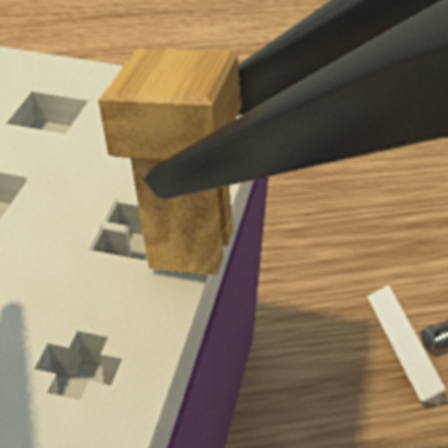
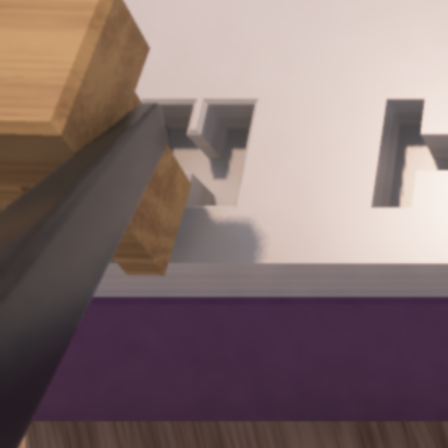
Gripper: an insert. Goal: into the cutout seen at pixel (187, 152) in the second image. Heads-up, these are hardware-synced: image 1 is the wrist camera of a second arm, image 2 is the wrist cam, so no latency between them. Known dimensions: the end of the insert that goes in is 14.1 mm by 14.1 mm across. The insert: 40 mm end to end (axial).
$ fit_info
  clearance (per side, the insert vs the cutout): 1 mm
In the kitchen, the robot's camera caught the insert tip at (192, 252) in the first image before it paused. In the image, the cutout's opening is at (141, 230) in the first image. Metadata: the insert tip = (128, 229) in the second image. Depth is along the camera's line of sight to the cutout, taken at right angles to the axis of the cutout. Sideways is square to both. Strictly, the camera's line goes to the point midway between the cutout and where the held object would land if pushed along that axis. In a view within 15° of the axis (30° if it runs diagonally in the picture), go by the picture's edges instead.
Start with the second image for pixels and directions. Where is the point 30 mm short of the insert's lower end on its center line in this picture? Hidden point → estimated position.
(34, 105)
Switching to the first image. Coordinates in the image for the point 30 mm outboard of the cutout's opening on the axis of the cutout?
(137, 111)
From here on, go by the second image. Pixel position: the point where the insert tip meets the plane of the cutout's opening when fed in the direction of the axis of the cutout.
(132, 233)
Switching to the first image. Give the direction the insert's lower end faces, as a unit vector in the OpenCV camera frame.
[0.06, 0.83, 0.56]
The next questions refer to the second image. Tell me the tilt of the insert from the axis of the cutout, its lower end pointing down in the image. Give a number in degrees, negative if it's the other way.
8
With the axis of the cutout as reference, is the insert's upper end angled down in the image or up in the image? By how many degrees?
Up, 8°
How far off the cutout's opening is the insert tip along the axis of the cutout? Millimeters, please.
1.4 mm
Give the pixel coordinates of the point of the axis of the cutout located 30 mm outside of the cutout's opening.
(86, 46)
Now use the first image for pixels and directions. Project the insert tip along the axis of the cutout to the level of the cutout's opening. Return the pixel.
(192, 256)
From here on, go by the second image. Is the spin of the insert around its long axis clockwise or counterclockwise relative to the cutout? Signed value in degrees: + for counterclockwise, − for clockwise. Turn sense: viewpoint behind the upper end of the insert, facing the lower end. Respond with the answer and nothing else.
0
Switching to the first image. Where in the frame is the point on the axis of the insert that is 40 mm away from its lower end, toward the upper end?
(170, 73)
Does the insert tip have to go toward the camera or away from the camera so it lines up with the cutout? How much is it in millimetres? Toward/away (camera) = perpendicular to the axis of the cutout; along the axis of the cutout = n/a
Away, 8.4 mm
